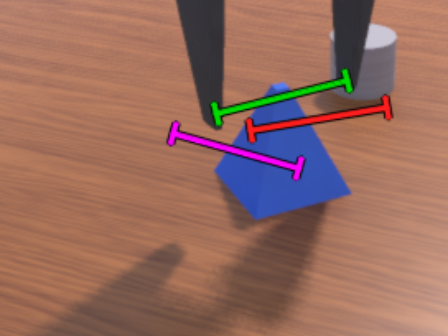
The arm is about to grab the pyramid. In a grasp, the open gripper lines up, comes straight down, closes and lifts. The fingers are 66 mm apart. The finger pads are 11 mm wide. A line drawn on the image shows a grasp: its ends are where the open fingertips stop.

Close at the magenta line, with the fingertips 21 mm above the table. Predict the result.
It slips out of the fingers as they lift.
